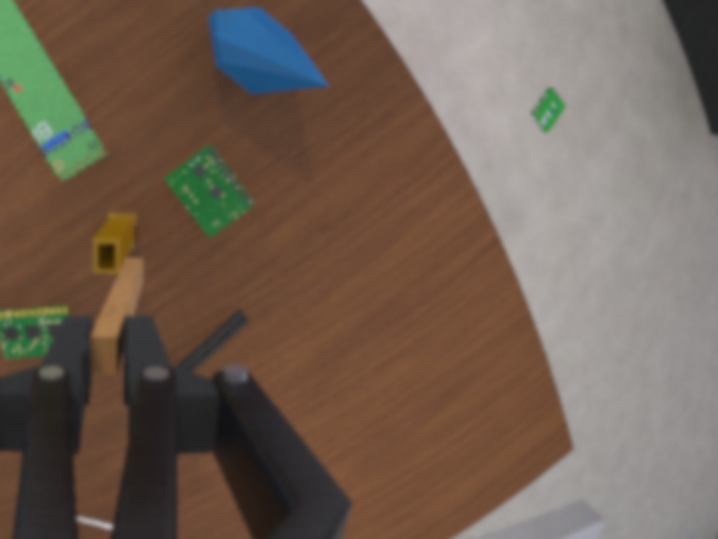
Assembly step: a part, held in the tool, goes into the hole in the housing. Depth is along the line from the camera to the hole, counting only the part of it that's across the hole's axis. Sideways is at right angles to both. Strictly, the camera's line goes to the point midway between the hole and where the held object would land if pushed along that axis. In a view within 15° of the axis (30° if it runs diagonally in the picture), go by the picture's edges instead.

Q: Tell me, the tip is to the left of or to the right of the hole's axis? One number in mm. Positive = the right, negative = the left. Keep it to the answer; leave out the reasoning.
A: 12.5
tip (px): x=134, y=270
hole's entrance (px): x=106, y=256
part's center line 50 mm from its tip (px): x=118, y=315

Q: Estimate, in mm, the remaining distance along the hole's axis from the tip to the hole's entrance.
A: Hard to tell at this size: probably 13 to 36 mm. A closer look would help.
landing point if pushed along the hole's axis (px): x=138, y=257
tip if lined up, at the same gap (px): x=99, y=268
